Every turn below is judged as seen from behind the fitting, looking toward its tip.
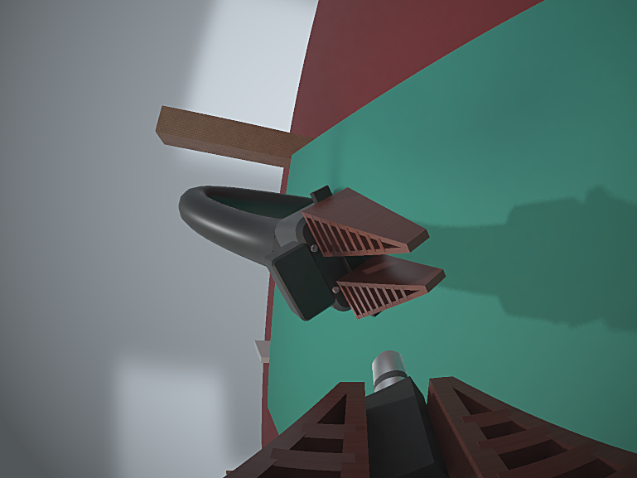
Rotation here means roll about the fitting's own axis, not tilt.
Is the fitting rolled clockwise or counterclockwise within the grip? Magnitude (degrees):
29.7° counterclockwise
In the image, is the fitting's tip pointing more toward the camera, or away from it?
Away
